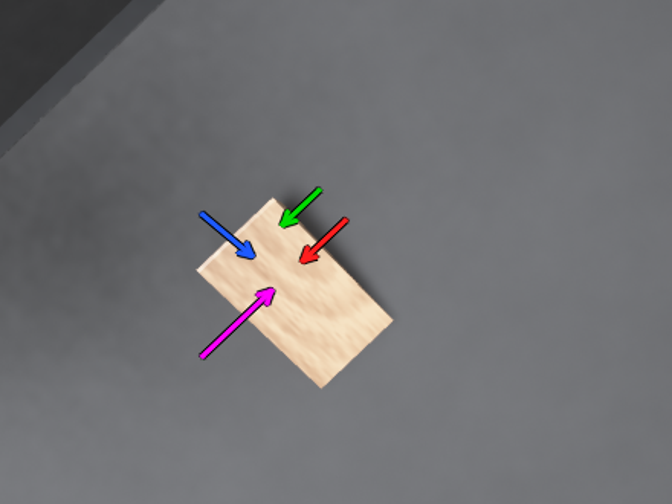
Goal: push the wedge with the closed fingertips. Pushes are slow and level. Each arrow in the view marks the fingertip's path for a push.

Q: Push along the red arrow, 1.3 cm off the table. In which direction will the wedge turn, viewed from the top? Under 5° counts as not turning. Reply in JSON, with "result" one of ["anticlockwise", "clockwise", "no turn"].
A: {"result": "no turn"}
